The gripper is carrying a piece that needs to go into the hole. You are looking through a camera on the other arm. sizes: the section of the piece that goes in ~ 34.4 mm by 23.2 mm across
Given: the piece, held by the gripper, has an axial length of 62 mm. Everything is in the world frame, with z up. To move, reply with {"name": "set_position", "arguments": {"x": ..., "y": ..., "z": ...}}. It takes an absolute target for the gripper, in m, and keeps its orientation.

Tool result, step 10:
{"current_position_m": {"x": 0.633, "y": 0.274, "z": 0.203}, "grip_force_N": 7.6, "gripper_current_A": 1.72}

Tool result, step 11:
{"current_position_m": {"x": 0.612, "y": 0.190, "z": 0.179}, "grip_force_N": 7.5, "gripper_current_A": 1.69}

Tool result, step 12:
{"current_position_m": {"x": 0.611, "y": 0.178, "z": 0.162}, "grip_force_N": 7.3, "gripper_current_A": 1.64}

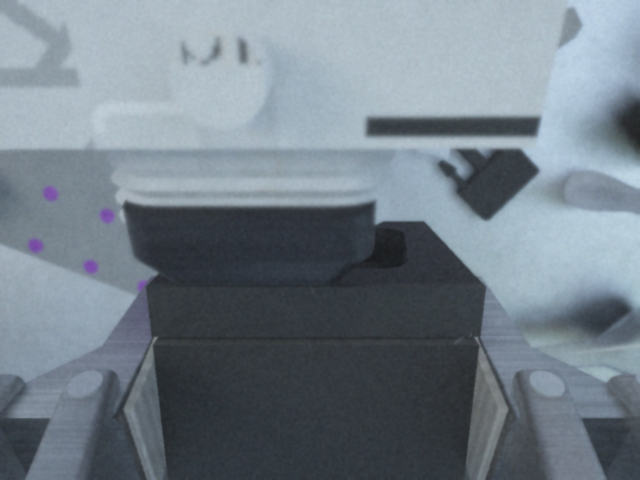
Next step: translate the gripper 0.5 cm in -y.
{"name": "set_position", "arguments": {"x": 0.611, "y": 0.173, "z": 0.162}}
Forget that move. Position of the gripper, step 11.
{"x": 0.612, "y": 0.190, "z": 0.179}
